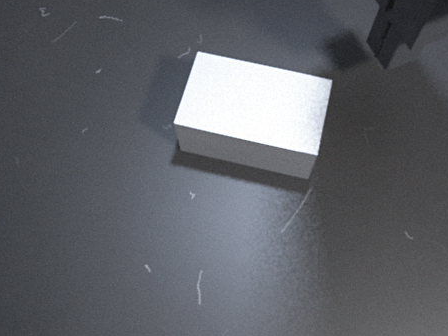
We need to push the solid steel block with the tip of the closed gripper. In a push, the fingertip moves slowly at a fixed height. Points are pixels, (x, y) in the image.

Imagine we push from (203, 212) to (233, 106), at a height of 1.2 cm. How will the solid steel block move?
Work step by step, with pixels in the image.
In the image, it goes mostly up.
The center of mass is at (253, 116).
The push's line passes left of the center of mass.
Pushing up, left of the center of mass, turns it clockwise.
Answer: It slides, and turns clockwise by about 45° (seen from above).
